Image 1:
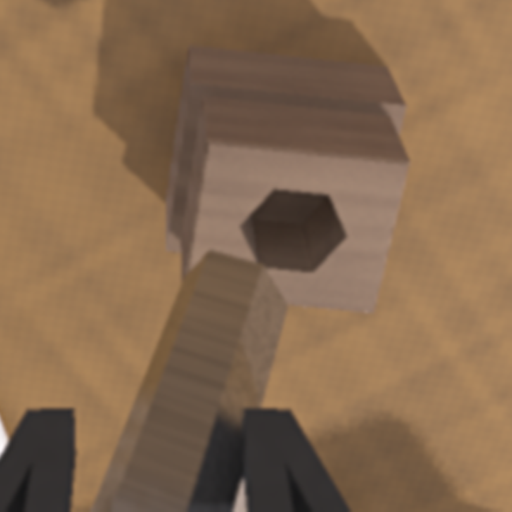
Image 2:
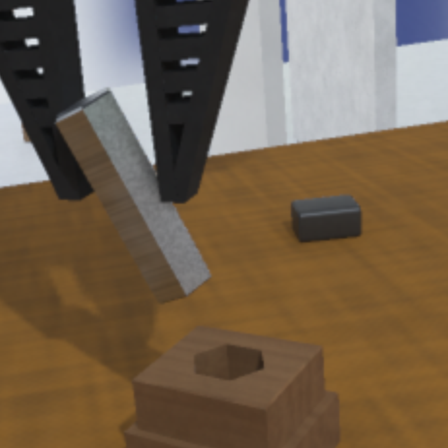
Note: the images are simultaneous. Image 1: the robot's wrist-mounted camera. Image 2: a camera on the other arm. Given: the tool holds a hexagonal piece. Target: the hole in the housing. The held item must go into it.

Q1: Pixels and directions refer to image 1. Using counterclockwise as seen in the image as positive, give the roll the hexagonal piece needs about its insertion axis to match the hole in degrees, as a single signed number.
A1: -7
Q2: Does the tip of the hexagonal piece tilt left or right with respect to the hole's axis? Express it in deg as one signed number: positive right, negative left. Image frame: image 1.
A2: 21
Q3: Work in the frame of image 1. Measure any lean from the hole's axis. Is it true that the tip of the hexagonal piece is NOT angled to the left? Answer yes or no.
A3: yes
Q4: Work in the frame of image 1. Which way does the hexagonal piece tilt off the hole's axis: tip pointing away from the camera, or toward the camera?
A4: Toward
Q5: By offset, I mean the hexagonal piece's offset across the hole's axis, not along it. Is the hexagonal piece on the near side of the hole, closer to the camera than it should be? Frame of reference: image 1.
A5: Yes
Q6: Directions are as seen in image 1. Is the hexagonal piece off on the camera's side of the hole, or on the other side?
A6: the camera's side
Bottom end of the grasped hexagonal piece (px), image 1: x=236, y=287
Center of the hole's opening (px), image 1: x=293, y=231
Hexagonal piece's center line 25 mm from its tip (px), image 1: x=167, y=493
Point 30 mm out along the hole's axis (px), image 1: x=334, y=426
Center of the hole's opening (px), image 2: x=228, y=361
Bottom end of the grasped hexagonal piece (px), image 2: x=184, y=286
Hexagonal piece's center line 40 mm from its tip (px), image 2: x=83, y=105
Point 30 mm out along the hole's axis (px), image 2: x=215, y=212
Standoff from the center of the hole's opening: 14 mm
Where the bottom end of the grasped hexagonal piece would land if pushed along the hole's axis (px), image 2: x=190, y=349
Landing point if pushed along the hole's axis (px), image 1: x=228, y=212
